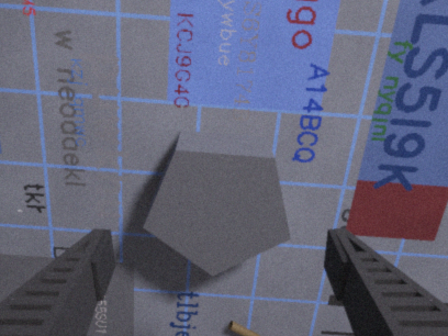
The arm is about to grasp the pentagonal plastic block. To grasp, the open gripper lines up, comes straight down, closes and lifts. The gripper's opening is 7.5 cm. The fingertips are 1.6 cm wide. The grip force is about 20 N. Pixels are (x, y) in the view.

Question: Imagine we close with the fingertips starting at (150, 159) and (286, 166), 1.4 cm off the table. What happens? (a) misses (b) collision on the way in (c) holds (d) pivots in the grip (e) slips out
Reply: c
